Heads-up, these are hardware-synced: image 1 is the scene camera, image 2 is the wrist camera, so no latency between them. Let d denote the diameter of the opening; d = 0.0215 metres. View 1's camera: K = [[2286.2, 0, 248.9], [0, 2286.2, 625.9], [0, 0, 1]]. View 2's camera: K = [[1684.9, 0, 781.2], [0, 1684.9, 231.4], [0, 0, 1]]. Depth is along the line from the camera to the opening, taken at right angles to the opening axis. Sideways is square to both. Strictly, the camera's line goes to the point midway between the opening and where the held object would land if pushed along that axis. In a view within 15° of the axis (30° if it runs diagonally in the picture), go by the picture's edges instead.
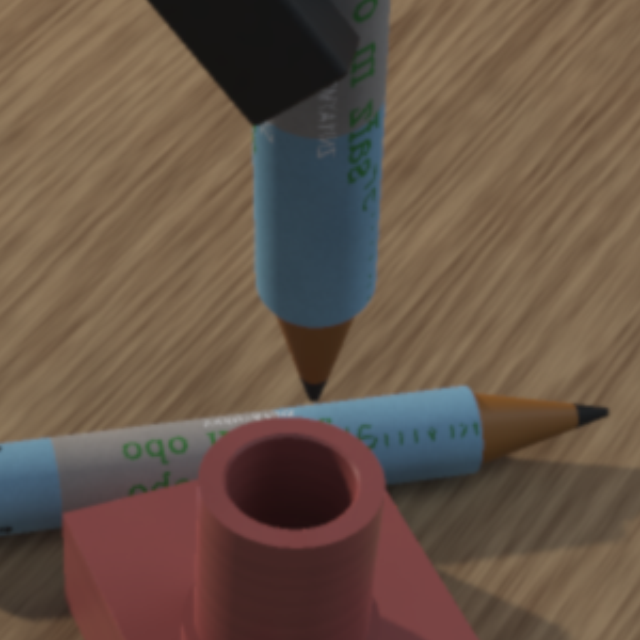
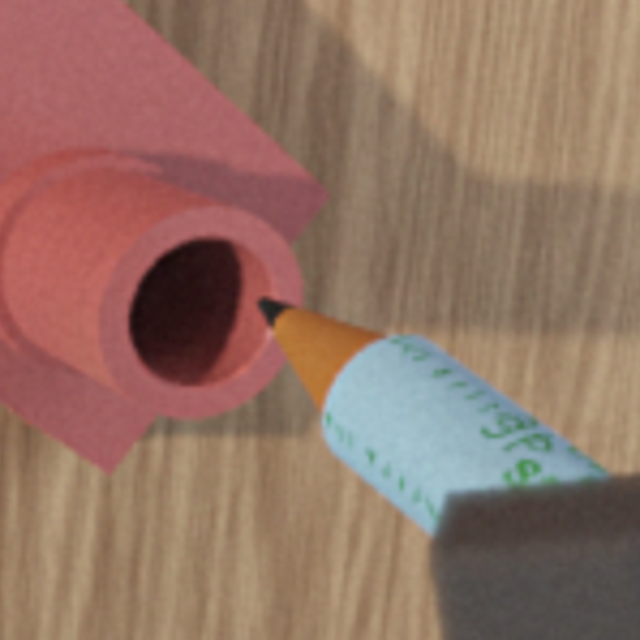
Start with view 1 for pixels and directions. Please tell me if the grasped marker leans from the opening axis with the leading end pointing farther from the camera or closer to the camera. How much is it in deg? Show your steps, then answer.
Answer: If it were straight, the grasped marker would be seen about 48° from end-on
It's seen about 36° from end-on
Its tail end leans 48 - 36 = 12° closer to the camera, so its leading end points farther from the camera
So: Farther, 12°
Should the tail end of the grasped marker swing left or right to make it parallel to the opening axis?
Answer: Right
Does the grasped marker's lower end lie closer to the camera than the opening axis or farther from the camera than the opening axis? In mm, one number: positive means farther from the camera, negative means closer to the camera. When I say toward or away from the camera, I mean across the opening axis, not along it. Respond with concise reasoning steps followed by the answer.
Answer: View 1: leading end at (313, 398), opening at (291, 480)
View 2: leading end at (262, 302), opening at (205, 313)
Let g be the gap along the axis, d the offset away from view 1's camera, and s the offset to the right in view 1
s ≈ 2.5 mm
In view 1 it looks 13.3 mm out along the axis: 0.72 g + 0.7 d = 13.3
In view 2 it looks 5.9 mm out along the axis: 0.5 g - 0.68 d + 0.53 s = 5.9
Solving: g = 14.6 mm, d = 4.0 mm
So: +4.0
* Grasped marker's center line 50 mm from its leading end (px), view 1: (317, 187)
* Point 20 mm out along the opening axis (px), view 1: (298, 389)
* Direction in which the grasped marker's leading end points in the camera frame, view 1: [0.01, 0.50, 0.86]
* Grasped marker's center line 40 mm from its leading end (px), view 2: (434, 437)
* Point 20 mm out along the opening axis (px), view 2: (276, 346)
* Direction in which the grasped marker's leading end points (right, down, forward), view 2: [-0.70, -0.38, 0.60]
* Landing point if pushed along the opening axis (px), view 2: (211, 280)
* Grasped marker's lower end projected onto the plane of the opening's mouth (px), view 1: (308, 464)
